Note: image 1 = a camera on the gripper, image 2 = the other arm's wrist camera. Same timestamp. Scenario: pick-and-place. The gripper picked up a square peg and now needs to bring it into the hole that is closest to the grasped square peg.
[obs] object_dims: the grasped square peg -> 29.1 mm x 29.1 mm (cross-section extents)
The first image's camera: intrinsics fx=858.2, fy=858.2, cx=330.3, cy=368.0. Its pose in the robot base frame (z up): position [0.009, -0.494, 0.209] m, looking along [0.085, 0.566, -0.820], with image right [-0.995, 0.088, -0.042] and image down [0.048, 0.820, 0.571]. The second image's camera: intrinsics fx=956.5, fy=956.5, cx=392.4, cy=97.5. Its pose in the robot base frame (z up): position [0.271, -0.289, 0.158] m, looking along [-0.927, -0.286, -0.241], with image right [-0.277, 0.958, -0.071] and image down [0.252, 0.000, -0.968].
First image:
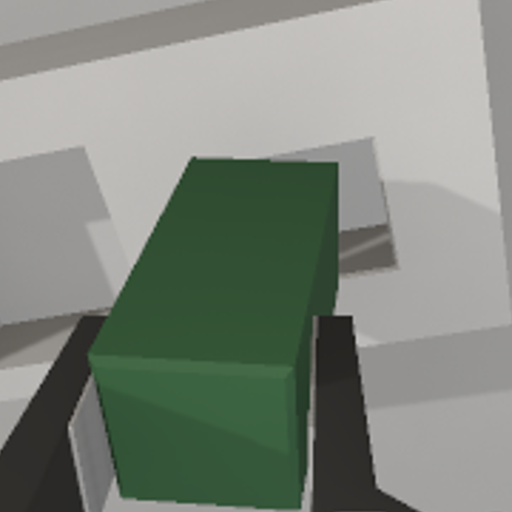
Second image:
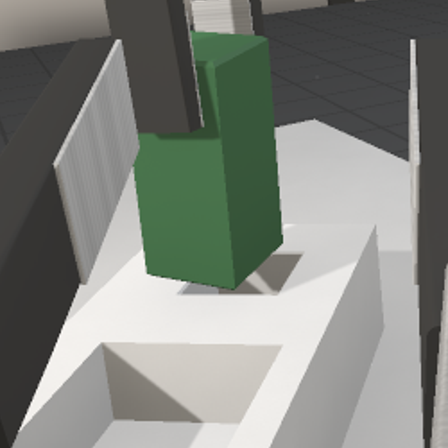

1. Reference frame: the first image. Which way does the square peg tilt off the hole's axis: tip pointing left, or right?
Right
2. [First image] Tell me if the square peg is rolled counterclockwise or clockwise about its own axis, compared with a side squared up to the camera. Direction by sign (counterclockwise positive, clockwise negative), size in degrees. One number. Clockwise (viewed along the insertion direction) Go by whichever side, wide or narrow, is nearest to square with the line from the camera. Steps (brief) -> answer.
Across its tip, its midline runs from (205, 219) to (333, 225)
Square to the camera, that would run from (207, 201) to (329, 243)
So it's rolled about 18° counterclockwise
Answer: +18
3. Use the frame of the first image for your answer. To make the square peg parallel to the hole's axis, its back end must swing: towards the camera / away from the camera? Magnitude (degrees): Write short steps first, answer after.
Tip at (269, 222)
50 mm back along its center line: (220, 373)
If it were straight, that would be at (237, 357)
The difference has a component of 19.1 px away from the camera
At about 5.05 px/mm, that's 19.1 / 5.05 = 3.8 mm
Its back end leans asin(3.8 / 50) = 4° that way, so its tip points towards the camera
Answer: Towards, 4°
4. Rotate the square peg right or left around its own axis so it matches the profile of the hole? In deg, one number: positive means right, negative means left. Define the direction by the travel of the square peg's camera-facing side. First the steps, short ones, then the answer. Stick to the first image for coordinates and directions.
Across its tip, its midline runs from (205, 219) to (333, 225)
Matched to the hole, that would run from (208, 231) to (331, 213)
So it's rolled about 12° right
Answer: -12
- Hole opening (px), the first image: (316, 218)
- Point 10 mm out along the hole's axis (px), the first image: (314, 239)
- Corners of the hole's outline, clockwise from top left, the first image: (232, 166), (372, 140), (395, 267), (267, 288)
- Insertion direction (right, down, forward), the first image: [0.04, -0.57, 0.82]
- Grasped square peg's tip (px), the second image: (217, 261)
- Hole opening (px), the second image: (243, 272)
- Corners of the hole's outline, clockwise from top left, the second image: (213, 252), (301, 252), (276, 294), (179, 293)
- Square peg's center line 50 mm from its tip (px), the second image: (201, 101)
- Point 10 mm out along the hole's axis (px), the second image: (239, 241)
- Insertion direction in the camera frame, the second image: [0.07, 0.97, 0.24]
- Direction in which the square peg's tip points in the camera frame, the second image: [0.03, 0.95, 0.32]
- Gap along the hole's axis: 7.5 mm
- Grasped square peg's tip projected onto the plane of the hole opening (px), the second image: (220, 284)
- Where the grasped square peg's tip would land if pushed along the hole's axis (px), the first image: (272, 207)
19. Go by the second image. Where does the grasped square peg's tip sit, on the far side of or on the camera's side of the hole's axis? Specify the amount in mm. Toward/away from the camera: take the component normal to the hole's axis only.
Camera's side, 6.6 mm
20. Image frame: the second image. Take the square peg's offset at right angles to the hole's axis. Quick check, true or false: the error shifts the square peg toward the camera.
True
